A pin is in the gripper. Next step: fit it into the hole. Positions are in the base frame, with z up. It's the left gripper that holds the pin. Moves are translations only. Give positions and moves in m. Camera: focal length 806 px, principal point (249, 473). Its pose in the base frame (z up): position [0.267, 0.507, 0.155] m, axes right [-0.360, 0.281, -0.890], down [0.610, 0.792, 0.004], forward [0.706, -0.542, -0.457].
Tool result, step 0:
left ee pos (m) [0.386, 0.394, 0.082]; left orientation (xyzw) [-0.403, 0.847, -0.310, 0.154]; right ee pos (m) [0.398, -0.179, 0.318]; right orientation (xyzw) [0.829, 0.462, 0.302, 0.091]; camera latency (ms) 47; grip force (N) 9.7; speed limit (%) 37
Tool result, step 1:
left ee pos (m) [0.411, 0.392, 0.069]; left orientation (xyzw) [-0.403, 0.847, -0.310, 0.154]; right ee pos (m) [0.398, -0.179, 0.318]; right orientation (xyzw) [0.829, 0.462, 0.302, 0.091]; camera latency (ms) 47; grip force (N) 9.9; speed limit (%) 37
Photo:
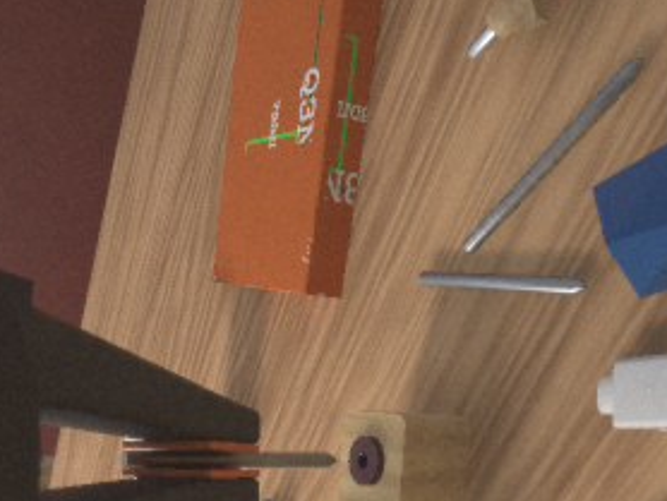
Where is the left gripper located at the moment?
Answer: [0.411, 0.392, 0.069]
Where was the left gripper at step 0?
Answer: [0.386, 0.394, 0.082]
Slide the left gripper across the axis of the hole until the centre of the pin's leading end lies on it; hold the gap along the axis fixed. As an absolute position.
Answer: [0.414, 0.390, 0.069]
